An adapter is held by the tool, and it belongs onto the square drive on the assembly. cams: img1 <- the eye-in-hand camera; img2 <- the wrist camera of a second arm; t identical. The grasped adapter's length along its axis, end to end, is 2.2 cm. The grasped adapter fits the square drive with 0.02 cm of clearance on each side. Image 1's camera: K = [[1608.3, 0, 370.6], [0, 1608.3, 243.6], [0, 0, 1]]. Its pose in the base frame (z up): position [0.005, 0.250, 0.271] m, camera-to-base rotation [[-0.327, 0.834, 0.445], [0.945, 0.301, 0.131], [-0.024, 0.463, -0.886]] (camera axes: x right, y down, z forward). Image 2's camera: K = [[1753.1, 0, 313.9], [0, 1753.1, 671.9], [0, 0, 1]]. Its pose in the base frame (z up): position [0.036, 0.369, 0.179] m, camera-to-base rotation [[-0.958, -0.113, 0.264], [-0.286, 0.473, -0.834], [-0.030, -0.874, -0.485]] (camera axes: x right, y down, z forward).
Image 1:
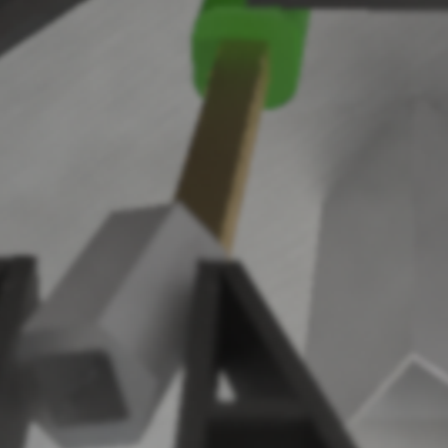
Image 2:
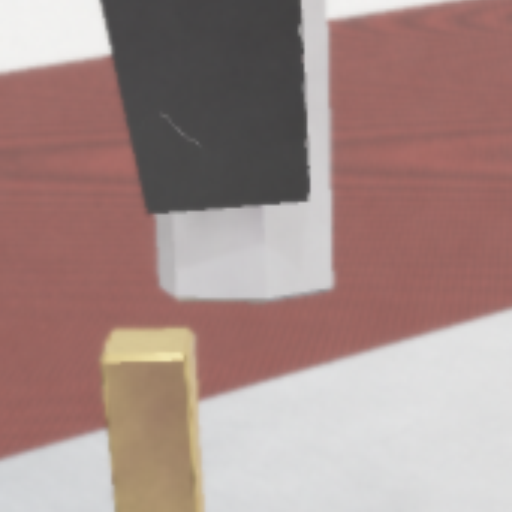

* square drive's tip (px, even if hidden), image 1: (179, 312)
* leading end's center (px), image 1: (162, 260)
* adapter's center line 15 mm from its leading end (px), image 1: (110, 342)
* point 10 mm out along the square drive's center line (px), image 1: (165, 368)
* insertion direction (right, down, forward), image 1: [0.02, -0.46, 0.89]
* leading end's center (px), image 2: (244, 290)
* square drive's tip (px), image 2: (147, 341)
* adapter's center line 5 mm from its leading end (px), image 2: (242, 219)
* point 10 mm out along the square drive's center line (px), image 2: (136, 203)
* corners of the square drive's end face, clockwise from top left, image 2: (113, 330), (187, 328), (182, 352), (106, 354)
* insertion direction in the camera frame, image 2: [0.03, 0.87, 0.49]
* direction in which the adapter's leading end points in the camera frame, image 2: [0.02, 0.94, 0.35]
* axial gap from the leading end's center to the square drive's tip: 3 mm
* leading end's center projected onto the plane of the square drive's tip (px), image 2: (247, 333)
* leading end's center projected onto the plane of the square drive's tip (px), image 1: (167, 244)
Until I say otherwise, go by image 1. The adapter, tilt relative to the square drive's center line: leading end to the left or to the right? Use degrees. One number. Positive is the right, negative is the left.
9
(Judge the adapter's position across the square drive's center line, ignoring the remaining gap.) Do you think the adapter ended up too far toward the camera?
Yes
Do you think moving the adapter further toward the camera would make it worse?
Yes
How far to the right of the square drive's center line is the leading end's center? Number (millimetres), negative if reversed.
-3
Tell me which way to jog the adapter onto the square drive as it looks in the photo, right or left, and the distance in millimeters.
Right, 3 millimeters
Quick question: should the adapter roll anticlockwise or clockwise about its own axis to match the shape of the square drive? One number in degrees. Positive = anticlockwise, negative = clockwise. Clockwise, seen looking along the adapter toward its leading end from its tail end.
-16
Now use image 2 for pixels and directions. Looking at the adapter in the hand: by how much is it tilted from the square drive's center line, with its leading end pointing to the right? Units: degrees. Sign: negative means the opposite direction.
-1
